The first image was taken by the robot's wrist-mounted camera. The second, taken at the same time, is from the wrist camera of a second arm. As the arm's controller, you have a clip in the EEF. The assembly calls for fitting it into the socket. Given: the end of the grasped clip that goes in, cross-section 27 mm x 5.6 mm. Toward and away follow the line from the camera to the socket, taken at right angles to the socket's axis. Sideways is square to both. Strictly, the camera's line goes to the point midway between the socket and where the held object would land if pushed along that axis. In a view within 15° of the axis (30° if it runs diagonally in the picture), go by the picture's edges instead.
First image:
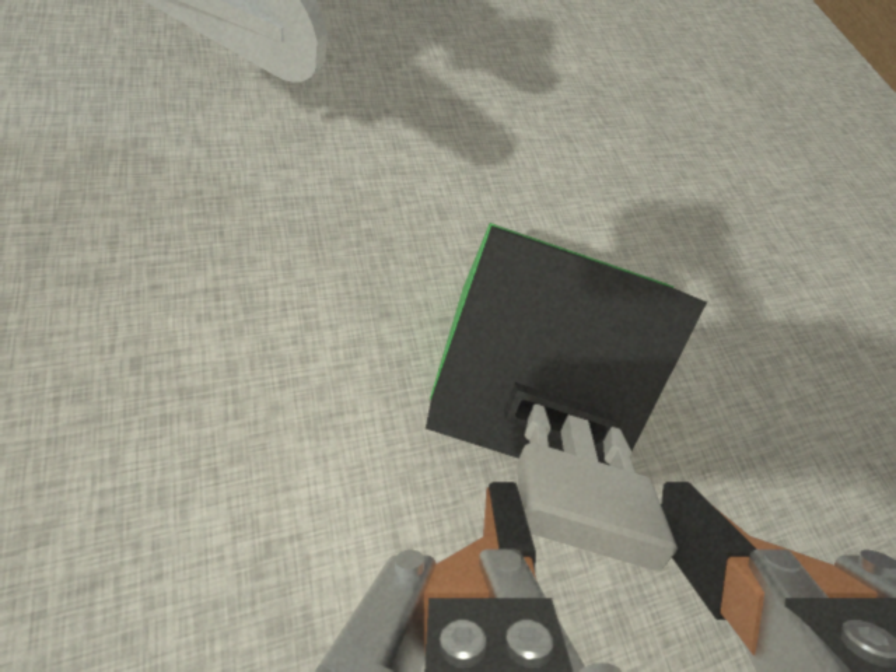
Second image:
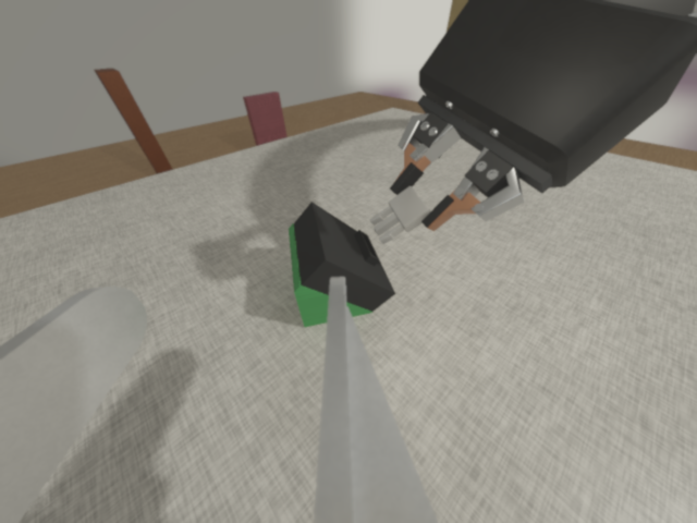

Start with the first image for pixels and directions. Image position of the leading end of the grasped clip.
(574, 424)
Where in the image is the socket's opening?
(561, 421)
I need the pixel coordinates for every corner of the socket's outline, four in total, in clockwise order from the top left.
(521, 398), (608, 426), (600, 444), (513, 417)
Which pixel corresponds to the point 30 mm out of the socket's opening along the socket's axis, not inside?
(585, 479)
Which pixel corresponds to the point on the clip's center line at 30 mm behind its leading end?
(591, 509)
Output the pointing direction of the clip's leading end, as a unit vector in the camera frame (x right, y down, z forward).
[0.12, -0.43, 0.89]
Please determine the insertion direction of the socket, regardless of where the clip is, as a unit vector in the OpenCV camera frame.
[0.04, -0.28, 0.96]
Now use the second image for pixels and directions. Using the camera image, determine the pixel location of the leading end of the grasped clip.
(376, 231)
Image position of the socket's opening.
(369, 244)
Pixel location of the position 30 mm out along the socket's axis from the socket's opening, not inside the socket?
(398, 217)
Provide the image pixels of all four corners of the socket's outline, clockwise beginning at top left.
(361, 231), (366, 235), (377, 258), (371, 254)
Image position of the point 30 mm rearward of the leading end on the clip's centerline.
(411, 207)
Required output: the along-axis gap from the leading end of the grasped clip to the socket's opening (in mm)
11.7 mm
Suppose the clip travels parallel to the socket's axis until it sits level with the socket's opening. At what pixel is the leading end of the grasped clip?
(365, 242)
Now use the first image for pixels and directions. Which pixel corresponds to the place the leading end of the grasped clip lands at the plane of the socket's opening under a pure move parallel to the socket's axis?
(565, 406)
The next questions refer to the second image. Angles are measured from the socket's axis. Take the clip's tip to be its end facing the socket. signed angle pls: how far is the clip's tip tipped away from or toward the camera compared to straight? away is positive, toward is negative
-5.7°
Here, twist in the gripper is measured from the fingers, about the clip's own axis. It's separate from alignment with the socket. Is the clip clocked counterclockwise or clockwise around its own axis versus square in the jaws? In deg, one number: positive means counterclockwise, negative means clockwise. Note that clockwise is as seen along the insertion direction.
-15.1
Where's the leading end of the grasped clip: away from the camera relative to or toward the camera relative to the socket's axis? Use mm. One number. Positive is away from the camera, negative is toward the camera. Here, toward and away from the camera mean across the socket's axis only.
-3.9
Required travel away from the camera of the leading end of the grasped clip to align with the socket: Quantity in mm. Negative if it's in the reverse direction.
3.9
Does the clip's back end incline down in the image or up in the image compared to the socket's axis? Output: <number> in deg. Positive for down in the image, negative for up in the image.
8.9
